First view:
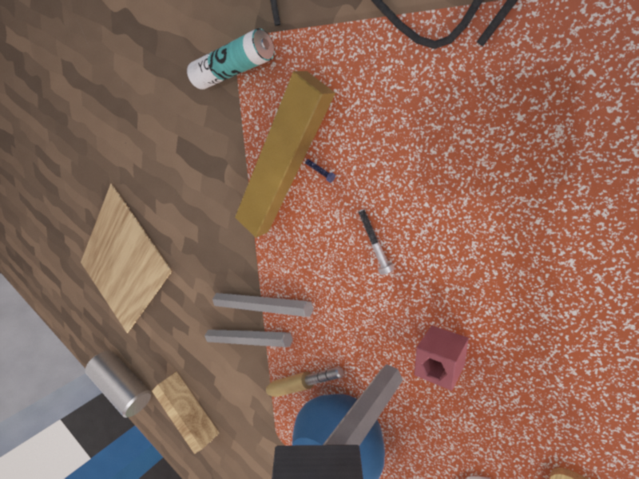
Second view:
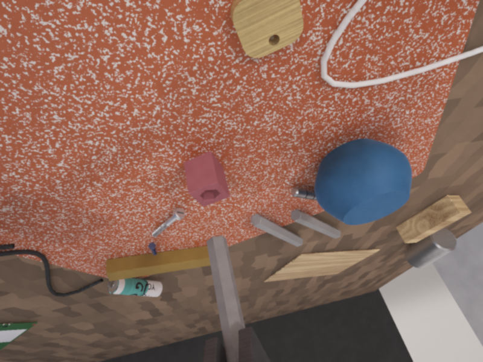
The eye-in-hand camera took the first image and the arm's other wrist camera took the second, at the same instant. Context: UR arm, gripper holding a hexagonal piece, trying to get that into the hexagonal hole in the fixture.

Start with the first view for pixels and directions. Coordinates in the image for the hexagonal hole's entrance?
(433, 369)
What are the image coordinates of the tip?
(391, 374)
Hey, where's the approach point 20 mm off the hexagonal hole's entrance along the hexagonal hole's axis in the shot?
(416, 399)
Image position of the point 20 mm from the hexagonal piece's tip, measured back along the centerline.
(368, 406)
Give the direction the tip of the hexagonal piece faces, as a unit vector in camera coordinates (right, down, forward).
[0.57, -0.31, 0.76]
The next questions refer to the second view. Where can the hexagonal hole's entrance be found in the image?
(210, 195)
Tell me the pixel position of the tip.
(216, 239)
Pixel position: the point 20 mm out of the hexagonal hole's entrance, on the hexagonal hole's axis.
(217, 231)
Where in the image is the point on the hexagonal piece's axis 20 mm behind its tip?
(224, 279)
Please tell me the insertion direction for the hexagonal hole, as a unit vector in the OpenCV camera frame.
[-0.23, -0.80, 0.55]
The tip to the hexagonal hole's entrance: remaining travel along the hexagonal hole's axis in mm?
18.2 mm
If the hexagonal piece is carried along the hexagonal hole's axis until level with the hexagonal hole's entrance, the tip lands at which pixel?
(210, 207)
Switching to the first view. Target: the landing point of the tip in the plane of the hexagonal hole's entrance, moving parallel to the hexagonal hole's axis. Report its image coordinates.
(409, 349)
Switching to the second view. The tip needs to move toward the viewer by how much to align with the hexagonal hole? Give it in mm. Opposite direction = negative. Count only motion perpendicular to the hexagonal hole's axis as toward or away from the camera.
12.5
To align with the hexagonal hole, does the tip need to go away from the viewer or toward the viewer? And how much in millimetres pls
12.5 mm toward
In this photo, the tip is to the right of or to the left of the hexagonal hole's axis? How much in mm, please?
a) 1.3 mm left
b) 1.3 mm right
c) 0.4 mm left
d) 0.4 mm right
a
